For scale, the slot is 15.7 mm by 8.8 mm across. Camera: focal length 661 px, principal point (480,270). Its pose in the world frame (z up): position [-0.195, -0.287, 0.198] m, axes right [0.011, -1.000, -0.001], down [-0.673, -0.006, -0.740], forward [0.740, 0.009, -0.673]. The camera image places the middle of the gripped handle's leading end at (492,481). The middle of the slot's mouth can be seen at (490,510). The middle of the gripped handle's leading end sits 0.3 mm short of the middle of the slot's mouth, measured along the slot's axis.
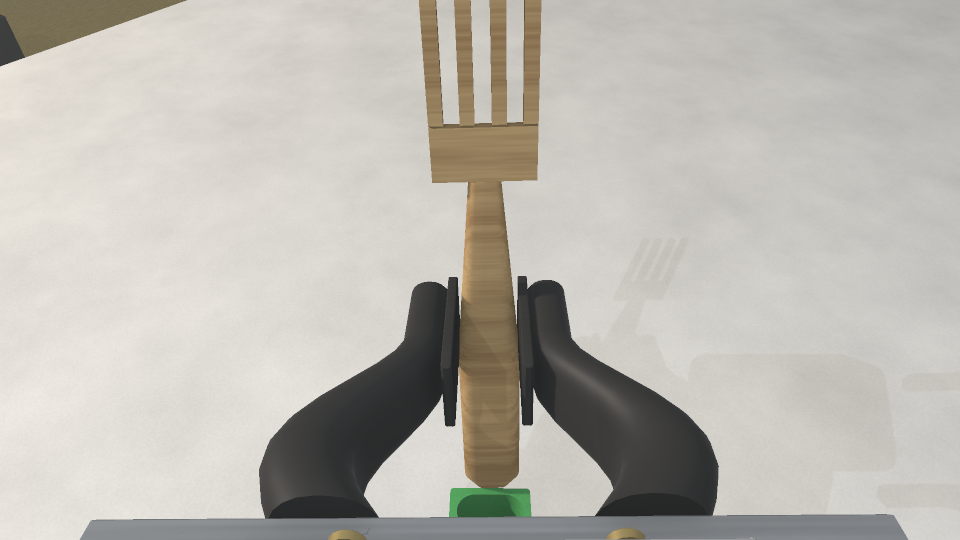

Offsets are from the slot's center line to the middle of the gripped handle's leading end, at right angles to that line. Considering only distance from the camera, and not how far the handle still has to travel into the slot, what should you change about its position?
Move it closer to the camera
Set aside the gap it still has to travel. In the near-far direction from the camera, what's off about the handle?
It's too far from the camera.
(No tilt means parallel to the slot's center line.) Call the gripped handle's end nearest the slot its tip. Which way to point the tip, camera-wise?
Away from the camera.
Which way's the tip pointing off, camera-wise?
Toward the camera.
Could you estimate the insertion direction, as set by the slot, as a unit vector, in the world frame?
[-0.09, 0.00, -1.00]
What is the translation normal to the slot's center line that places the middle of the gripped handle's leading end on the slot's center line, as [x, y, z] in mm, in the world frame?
[-7.7, 0.5, 0.7]
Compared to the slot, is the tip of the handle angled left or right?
Right.
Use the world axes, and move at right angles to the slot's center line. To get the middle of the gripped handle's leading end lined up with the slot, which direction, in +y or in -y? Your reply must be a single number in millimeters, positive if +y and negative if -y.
+0.5
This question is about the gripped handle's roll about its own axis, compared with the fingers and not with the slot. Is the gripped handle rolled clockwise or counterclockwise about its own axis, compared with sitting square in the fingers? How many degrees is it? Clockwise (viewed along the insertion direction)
Counterclockwise, 1 deg
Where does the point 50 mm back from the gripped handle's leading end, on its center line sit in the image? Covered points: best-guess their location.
(488,318)
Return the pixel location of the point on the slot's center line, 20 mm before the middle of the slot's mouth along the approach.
(491,457)
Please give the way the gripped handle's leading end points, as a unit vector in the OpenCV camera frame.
[0.03, 0.84, 0.55]
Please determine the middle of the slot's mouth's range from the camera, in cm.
16.6 cm
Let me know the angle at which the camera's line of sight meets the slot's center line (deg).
33 deg
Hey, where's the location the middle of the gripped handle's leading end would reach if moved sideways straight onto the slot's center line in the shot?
(490,510)
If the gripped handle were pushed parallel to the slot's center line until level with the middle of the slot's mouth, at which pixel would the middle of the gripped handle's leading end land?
(492,482)
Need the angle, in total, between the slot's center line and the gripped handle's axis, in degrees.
4 deg
